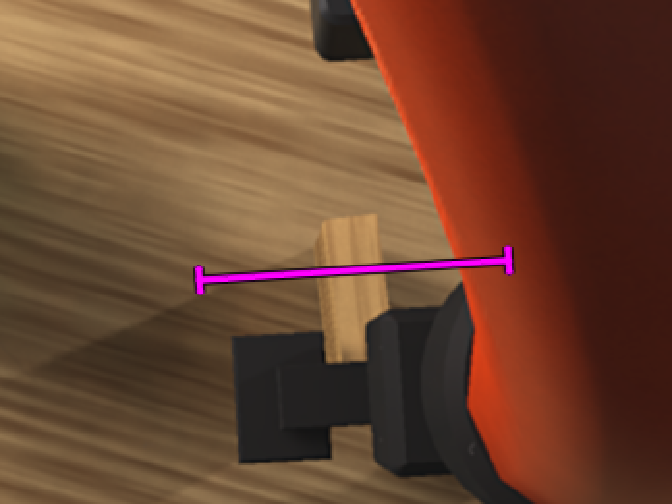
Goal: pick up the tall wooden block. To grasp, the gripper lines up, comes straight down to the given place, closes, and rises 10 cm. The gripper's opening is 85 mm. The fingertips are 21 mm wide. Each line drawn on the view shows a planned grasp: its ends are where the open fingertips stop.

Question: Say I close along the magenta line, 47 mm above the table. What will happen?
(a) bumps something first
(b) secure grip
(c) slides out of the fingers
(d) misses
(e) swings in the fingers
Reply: b
